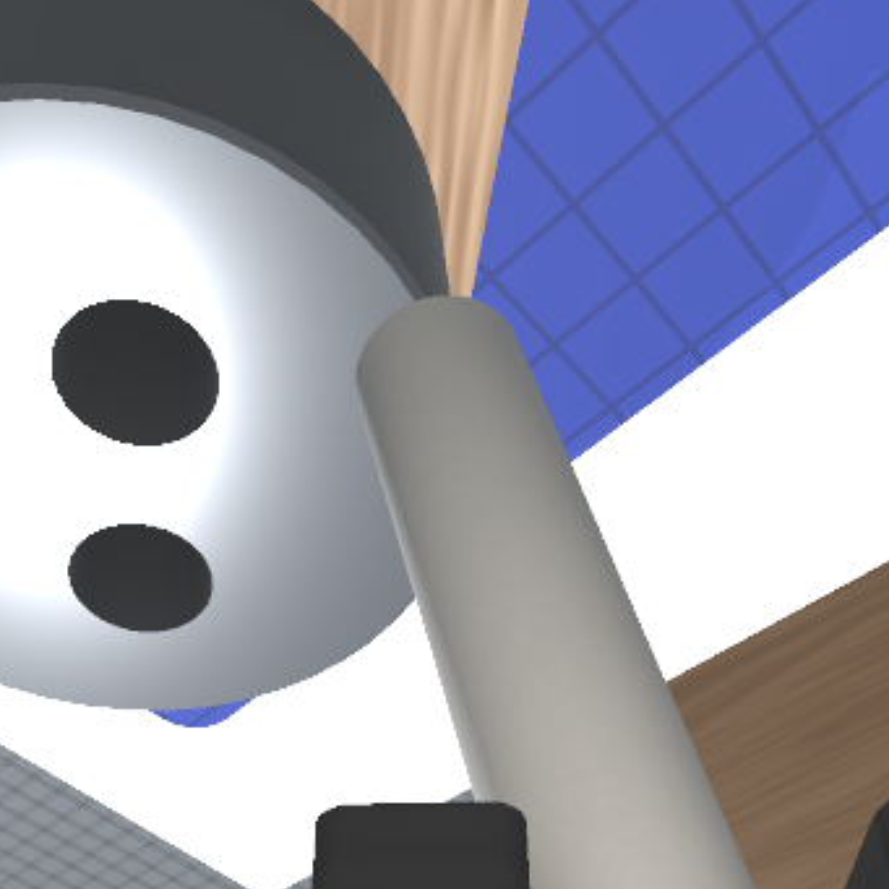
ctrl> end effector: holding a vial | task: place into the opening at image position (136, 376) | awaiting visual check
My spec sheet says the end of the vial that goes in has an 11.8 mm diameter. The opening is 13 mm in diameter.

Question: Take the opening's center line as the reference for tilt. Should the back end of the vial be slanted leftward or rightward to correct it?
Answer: It should be slanted leftward.
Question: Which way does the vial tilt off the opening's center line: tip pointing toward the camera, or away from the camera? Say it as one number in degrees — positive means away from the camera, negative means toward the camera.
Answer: 1
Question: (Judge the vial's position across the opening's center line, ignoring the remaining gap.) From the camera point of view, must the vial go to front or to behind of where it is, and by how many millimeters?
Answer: To behind, 10.1 mm
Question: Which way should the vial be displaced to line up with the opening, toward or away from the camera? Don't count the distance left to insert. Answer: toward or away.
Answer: away
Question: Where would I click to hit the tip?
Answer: (436, 368)
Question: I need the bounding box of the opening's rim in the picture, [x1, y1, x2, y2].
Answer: [50, 298, 218, 446]
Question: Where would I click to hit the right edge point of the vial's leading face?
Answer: (509, 366)
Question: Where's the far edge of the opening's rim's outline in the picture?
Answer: (142, 446)
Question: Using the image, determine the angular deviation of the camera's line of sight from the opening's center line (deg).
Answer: 34°
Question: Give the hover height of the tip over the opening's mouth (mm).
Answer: 12.3 mm
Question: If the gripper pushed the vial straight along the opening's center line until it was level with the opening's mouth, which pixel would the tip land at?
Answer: (424, 272)
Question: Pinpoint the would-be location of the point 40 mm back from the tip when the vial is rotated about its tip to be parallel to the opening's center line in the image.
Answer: (490, 821)
